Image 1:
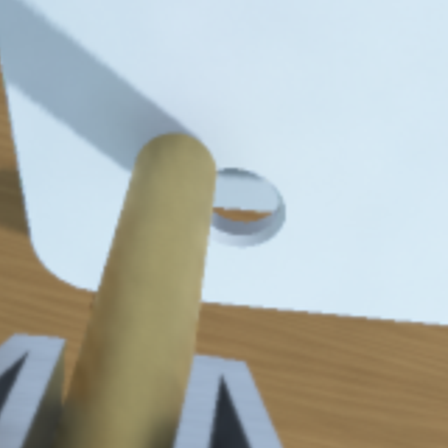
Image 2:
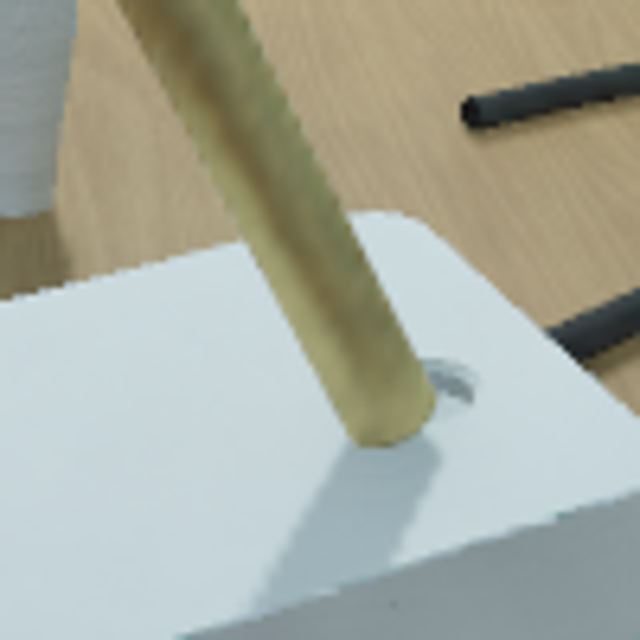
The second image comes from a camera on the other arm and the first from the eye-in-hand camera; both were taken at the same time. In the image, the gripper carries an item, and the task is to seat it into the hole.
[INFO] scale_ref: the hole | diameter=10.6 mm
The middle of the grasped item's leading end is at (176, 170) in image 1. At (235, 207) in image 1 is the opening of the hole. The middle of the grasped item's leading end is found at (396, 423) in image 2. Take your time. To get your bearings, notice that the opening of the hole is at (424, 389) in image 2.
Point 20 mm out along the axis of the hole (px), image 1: (205, 319)
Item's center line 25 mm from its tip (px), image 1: (159, 249)
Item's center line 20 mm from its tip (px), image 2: (314, 264)
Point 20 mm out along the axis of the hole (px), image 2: (414, 219)
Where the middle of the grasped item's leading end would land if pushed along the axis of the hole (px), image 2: (397, 435)
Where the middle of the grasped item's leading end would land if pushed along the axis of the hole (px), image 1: (178, 162)
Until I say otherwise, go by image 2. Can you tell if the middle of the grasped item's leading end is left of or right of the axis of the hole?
Left
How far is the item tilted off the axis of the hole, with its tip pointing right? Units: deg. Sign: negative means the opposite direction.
20
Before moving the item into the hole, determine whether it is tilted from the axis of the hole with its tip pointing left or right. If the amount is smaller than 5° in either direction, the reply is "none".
Right
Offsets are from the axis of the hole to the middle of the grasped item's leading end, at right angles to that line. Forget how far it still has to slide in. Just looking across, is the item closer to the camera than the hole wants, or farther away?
closer
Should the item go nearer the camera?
No
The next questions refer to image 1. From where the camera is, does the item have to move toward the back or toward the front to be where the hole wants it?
back
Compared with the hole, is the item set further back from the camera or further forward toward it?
Further forward
